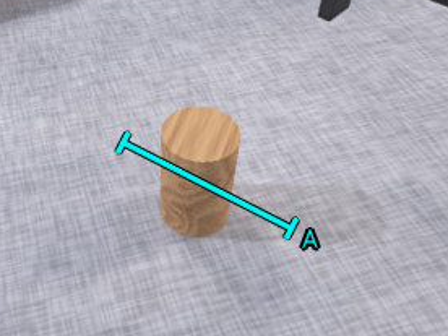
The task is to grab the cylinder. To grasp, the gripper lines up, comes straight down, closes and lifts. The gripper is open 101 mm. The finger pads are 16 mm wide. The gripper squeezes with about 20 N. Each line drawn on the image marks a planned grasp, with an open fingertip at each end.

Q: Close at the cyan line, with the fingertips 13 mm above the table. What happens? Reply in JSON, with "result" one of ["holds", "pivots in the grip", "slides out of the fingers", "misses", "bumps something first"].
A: {"result": "holds"}
